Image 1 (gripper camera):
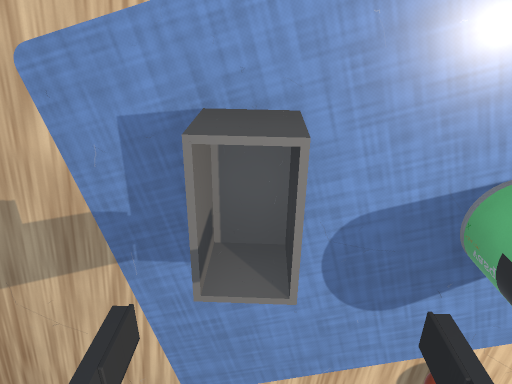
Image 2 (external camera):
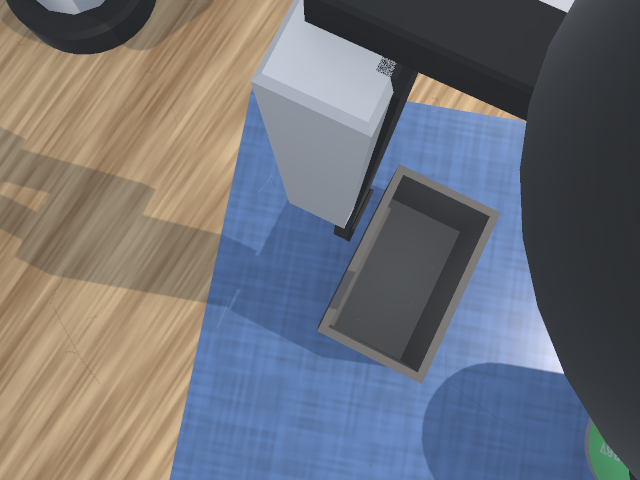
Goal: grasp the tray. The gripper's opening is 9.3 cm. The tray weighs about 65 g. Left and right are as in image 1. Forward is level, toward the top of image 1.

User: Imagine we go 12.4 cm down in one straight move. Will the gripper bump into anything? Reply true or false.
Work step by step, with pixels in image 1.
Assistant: Path of the gripper's tip: (278, 325) to (273, 178)
Height above the table: 11.4 cm to -1.0 cm
After 11.5 cm, a finger hits the table at (352, 174).
Answer: true
